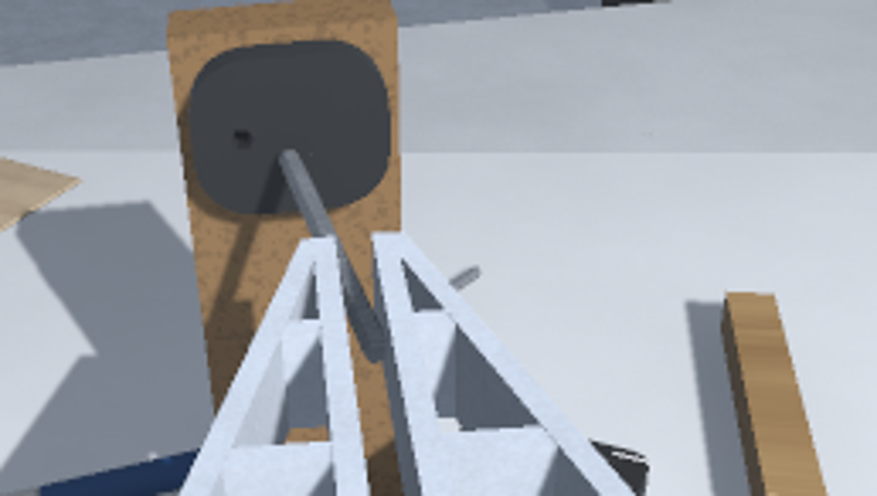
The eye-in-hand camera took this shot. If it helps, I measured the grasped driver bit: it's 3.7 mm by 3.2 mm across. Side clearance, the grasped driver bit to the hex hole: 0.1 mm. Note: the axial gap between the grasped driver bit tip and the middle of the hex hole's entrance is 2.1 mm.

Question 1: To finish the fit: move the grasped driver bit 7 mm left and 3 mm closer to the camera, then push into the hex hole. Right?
No. Tilt the grasped driver bit's tail end 8° left, pivoting on its tip. Then make that move, and slide it straight in.
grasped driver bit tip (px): [288, 158]
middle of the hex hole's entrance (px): [242, 140]
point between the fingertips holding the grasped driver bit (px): [354, 276]
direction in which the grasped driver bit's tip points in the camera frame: [-0.18, -0.48, 0.86]
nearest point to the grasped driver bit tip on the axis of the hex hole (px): [242, 145]
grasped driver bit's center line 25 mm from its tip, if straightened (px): [299, 233]
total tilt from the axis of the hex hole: 8°
